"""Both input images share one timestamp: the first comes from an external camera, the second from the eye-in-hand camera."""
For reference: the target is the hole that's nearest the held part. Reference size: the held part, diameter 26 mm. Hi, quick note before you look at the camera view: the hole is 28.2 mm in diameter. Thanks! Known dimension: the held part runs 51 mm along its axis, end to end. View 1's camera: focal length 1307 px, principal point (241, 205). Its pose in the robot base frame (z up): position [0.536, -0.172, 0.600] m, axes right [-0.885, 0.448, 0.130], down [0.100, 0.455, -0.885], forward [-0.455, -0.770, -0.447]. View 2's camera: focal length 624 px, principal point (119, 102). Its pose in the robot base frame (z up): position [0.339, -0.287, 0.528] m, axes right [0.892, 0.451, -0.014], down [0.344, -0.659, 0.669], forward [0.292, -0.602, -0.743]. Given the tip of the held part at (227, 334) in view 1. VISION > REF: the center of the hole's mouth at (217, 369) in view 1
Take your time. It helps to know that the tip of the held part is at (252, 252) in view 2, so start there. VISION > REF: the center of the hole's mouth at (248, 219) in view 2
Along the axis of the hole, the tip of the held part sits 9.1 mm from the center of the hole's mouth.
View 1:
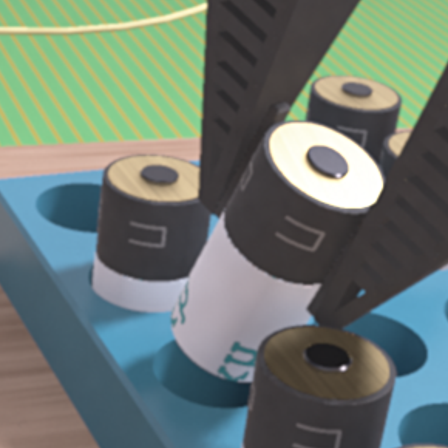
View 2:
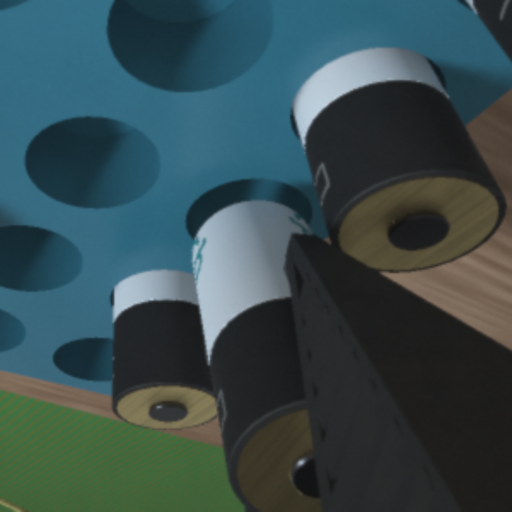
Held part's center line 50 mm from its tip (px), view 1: (326, 164)
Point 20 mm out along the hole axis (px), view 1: (229, 290)
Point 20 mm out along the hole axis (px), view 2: (262, 300)
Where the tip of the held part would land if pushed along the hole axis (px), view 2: (246, 217)
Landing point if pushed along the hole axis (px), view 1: (221, 370)
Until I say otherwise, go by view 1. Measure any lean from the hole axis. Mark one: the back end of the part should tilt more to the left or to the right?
left
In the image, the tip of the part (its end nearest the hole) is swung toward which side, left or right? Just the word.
left
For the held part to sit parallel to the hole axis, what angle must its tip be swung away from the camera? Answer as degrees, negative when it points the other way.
-11
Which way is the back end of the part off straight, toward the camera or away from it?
Toward the camera, by 11°.
